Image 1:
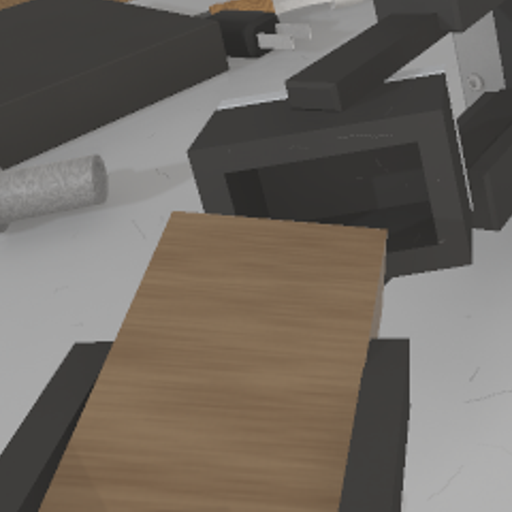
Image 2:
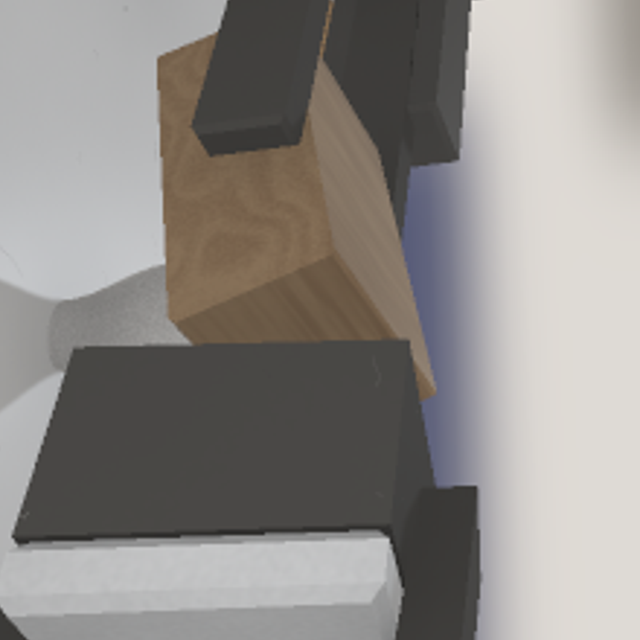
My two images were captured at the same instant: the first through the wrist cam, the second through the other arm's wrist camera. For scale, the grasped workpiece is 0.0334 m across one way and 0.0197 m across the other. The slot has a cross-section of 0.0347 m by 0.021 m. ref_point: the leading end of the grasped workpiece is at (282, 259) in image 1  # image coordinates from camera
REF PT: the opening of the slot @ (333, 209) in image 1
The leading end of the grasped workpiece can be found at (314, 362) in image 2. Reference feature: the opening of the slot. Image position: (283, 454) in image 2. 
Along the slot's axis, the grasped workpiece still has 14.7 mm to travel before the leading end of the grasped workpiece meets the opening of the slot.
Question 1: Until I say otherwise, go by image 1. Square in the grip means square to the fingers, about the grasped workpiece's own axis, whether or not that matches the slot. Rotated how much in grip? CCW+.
-5.0°
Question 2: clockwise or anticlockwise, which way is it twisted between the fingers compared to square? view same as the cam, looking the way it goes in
clockwise
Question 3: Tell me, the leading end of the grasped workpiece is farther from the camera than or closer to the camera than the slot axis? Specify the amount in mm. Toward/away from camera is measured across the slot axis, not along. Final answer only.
Farther, 2.7 mm
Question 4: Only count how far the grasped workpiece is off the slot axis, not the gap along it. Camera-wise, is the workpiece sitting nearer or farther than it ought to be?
farther
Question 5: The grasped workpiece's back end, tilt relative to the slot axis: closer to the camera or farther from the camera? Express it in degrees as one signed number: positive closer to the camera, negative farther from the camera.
-16.6
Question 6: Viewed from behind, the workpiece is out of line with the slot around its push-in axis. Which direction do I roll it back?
Counterclockwise
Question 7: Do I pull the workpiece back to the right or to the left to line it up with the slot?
right
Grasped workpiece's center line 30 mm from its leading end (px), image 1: (232, 436)
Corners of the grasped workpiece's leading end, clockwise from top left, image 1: (177, 211), (384, 229), (379, 304), (187, 288)
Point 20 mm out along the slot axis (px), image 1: (314, 274)
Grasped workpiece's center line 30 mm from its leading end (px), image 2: (287, 190)
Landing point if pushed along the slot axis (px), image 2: (295, 479)
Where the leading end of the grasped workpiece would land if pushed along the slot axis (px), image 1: (299, 213)
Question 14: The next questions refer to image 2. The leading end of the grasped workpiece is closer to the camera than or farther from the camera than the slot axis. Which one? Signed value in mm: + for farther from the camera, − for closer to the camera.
5.9
